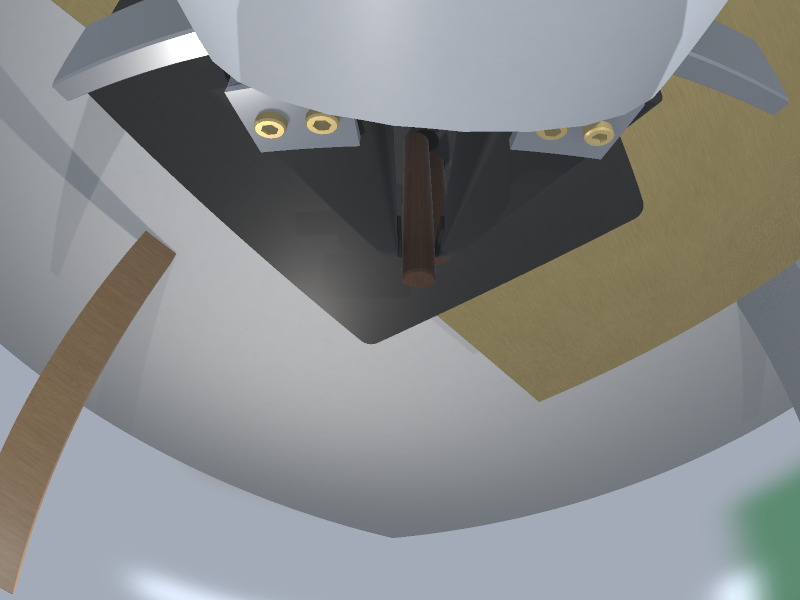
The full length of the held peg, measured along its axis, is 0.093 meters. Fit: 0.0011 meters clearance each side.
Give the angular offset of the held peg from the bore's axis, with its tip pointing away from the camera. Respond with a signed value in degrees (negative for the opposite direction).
0

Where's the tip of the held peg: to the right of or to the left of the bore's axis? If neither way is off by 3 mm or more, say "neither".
Left

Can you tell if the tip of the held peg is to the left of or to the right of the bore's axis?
Left
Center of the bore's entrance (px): (424, 141)
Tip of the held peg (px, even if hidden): (416, 141)
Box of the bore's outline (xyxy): [410, 129, 439, 152]
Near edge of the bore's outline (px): (424, 129)
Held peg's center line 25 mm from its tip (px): (416, 169)
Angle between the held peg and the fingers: 70°
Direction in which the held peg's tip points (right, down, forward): [0.02, -0.86, 0.52]

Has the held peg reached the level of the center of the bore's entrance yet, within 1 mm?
Yes
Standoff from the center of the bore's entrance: 0.2 mm
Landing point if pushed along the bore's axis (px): (416, 141)
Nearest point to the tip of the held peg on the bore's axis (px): (424, 141)
